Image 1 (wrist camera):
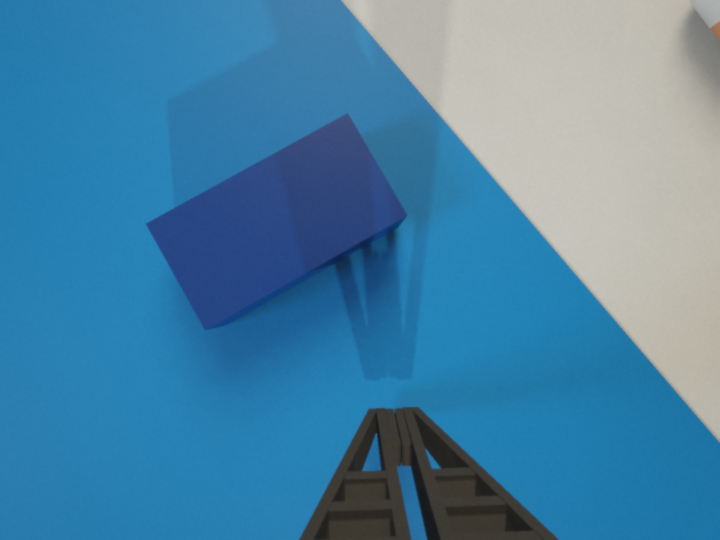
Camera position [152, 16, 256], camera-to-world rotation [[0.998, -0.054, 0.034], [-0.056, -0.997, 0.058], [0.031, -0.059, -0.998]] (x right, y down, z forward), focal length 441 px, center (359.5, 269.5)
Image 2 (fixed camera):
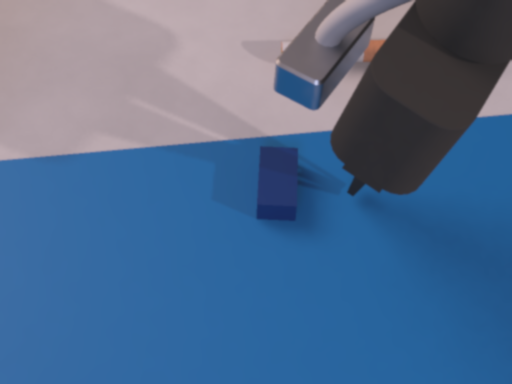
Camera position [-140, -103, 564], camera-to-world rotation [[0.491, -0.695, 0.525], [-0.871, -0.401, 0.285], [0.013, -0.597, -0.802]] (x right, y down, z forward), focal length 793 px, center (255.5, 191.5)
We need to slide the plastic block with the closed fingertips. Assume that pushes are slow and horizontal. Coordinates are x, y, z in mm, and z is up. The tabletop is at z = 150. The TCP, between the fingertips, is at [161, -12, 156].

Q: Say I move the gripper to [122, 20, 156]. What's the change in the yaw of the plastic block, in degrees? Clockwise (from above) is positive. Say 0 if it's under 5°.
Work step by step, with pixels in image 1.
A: The push goes from [393, 417] to [214, 285].
In image 1, it goes mostly left.
The center of mass is at [283, 225].
The push's line passes below the center of mass.
Pushing left, below the center of mass, turns it clockwise.
Answer: 24

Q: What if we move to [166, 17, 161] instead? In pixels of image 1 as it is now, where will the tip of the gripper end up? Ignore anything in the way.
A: [411, 288]
